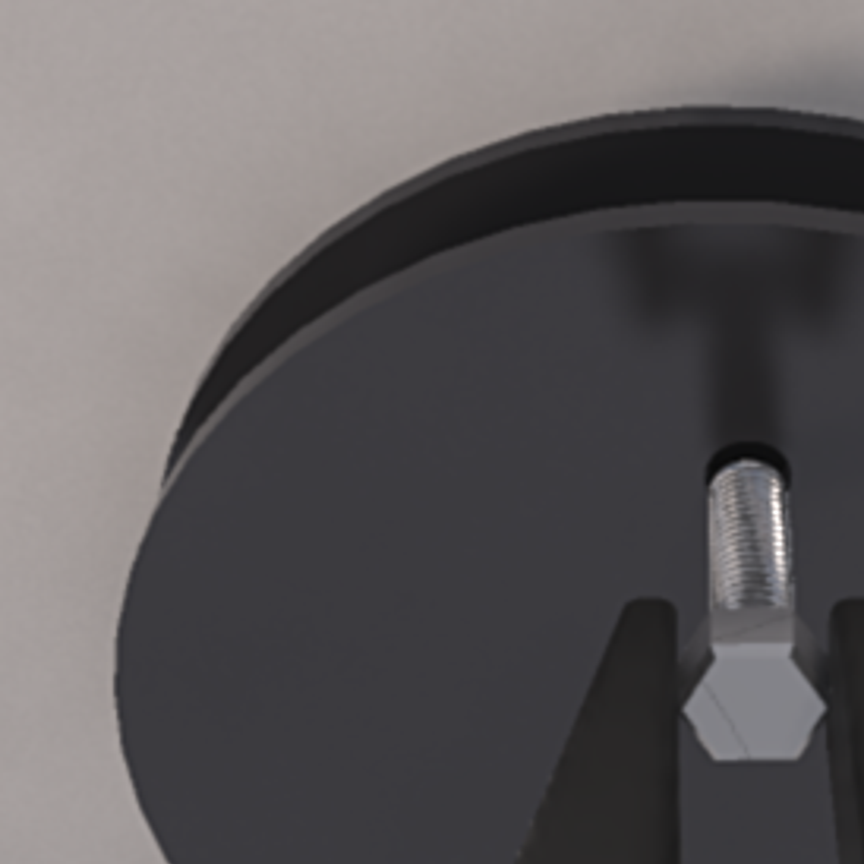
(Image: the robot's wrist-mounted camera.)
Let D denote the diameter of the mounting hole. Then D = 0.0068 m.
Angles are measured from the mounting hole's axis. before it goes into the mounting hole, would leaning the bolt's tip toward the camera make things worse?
no
